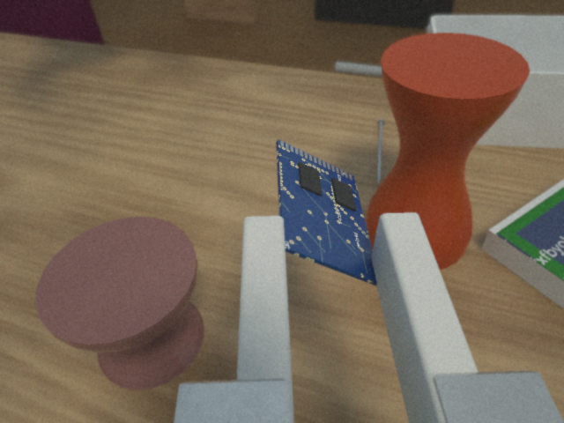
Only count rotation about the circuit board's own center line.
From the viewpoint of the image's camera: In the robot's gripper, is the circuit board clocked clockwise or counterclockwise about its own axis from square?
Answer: clockwise
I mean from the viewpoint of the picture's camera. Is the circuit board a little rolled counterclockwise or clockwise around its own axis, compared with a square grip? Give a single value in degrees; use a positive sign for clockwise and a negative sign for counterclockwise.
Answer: +31
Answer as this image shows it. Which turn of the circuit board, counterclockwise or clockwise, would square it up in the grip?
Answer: counterclockwise
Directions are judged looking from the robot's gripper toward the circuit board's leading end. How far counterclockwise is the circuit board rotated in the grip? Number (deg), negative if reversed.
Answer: -31
